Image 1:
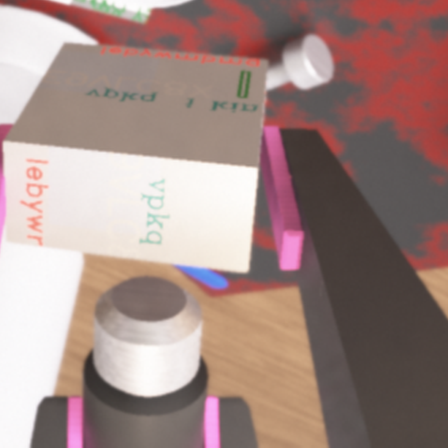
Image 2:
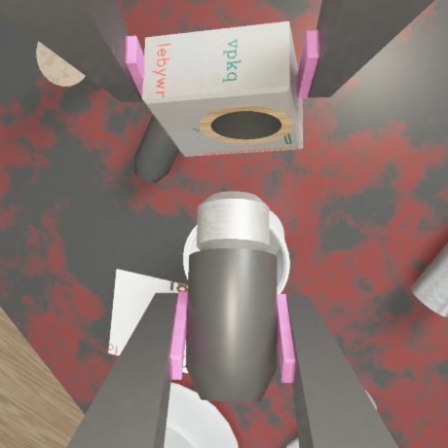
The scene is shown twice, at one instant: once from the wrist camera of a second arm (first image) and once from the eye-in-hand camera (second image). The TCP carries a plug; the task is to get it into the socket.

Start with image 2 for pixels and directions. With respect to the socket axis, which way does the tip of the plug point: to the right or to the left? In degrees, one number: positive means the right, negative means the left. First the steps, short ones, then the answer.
Tip at x=233, y=198
30 mm back along its center line: x=231, y=328
If it were straight, that would be at x=231, y=328
The difference has a component of 0.0 px to the right
At about 4.51 px/mm, that's 0.0 / 4.51 = 0.0 mm
Its rear end leans asin(0.0 / 30) = 0° that way
=> 0
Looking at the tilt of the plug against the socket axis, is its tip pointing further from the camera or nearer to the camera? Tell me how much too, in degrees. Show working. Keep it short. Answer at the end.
If it were straight, the plug would be seen about 73° from end-on
It's seen about 73° from end-on
Its rear end leans 73 - 73 = 0°
=> 0 degrees
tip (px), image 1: x=148, y=298
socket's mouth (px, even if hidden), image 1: x=172, y=200
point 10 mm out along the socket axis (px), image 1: x=169, y=257
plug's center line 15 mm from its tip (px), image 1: x=145, y=375
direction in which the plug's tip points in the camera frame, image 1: [0.02, -0.92, -0.38]
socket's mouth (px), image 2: x=246, y=126
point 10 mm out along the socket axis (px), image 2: x=245, y=165
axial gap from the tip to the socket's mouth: 17.9 mm
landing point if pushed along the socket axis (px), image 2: x=234, y=127
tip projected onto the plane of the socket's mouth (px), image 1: x=153, y=197
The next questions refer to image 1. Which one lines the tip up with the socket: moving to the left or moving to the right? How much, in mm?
2.8 mm right
